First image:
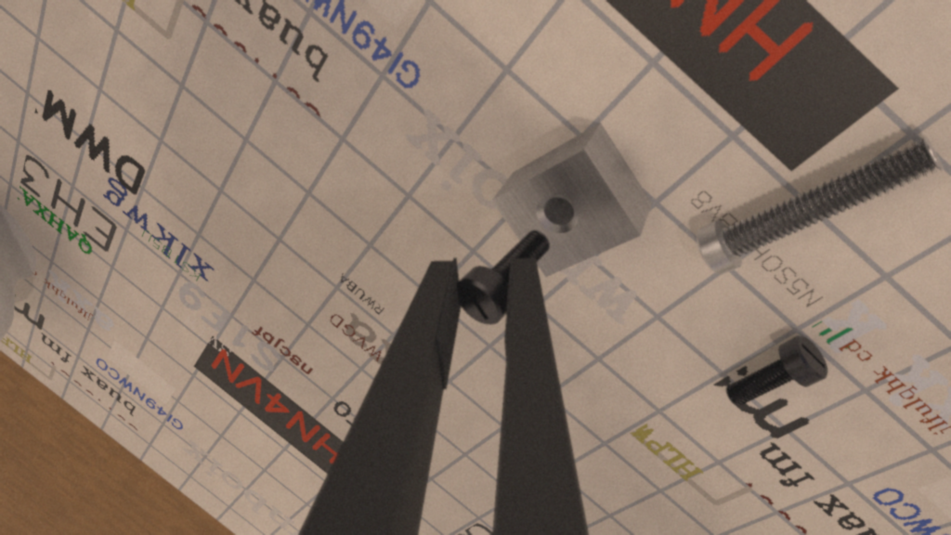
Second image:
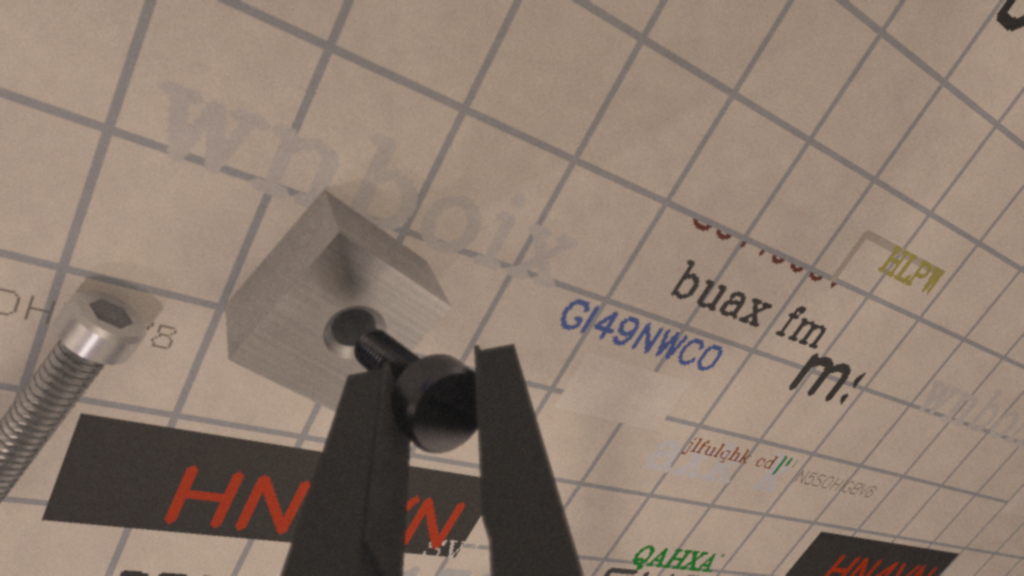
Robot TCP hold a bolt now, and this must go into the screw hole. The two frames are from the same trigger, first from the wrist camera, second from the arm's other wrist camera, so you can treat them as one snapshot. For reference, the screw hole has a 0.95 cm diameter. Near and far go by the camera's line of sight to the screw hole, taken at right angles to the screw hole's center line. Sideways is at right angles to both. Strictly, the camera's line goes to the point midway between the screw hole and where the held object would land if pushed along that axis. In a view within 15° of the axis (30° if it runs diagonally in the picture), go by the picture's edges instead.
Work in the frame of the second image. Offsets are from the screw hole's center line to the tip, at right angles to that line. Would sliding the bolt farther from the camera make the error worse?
No
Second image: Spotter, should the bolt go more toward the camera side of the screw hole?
No
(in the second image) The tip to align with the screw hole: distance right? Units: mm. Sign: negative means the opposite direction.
-2
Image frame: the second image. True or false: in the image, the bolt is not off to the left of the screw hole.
True
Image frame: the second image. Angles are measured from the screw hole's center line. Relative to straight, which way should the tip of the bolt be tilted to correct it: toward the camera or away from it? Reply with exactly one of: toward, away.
toward
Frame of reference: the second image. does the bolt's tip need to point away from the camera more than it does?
no
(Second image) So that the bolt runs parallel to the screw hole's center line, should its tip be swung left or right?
right
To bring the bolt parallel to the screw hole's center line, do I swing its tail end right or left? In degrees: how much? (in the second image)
left, 16 deg
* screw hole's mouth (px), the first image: (557, 214)
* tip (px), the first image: (539, 240)
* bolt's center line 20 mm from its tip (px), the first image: (499, 280)
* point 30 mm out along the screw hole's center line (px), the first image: (527, 266)
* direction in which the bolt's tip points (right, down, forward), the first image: [0.59, -0.56, 0.58]
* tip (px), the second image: (372, 347)
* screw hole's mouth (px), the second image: (355, 332)
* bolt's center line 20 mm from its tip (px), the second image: (419, 386)
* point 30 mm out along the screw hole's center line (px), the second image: (384, 425)
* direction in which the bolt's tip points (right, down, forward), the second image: [-0.56, -0.28, 0.78]
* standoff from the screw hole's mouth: 11 mm
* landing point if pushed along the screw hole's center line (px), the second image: (361, 316)
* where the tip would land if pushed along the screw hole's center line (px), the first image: (549, 222)
